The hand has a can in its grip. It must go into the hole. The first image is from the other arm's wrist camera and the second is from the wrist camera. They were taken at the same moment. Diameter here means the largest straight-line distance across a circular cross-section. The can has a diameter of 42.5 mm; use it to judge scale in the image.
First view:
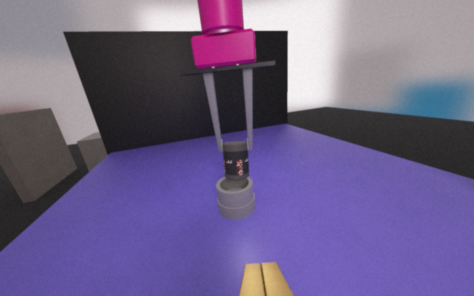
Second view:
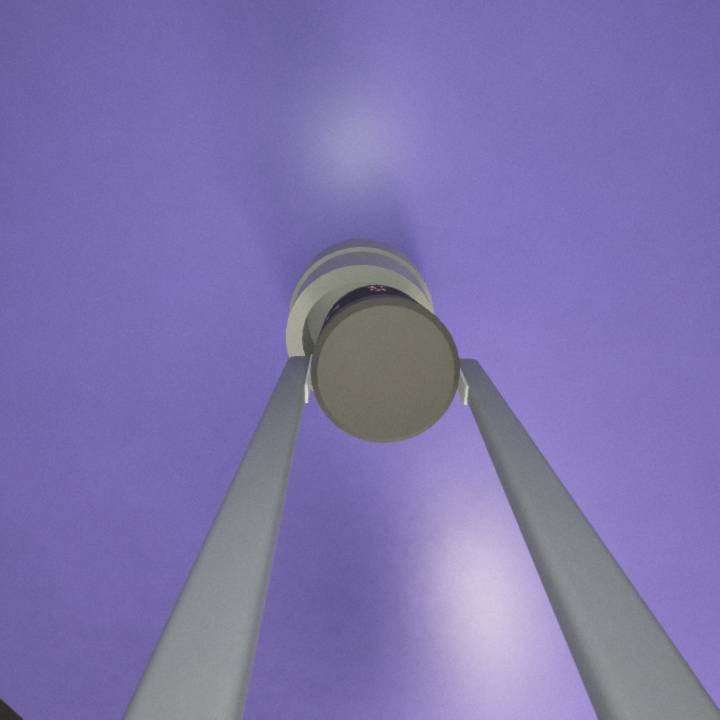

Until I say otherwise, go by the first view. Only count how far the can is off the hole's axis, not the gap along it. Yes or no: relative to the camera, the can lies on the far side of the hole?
Yes

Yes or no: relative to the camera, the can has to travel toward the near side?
Yes

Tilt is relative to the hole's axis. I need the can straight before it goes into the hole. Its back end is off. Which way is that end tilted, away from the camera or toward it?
Away from the camera.

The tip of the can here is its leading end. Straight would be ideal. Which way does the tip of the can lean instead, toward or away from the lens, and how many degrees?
Toward the lens, 10.8°

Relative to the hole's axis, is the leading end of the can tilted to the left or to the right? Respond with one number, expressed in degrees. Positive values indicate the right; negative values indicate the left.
-2.5

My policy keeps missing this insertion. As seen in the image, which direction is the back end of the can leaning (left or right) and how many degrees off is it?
Right, 2.5 degrees

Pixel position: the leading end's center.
[237, 176]

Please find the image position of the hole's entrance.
[234, 183]

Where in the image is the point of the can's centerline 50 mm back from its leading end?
[235, 148]

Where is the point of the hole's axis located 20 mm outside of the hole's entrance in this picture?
[233, 172]

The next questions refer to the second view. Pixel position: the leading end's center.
[375, 338]

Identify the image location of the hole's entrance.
[362, 340]

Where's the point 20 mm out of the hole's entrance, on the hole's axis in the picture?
[362, 359]

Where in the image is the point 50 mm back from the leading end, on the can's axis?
[383, 366]

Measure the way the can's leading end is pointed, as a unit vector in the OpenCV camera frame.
[-0.02, -0.21, 0.98]

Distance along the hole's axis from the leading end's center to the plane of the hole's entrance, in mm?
10.0 mm

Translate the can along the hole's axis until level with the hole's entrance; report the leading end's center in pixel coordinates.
[374, 329]

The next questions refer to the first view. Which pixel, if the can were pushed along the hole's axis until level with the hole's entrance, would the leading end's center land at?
[237, 181]

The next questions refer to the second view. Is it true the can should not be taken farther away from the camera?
No

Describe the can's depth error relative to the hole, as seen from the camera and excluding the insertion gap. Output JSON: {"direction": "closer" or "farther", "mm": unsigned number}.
{"direction": "closer", "mm": 4.3}
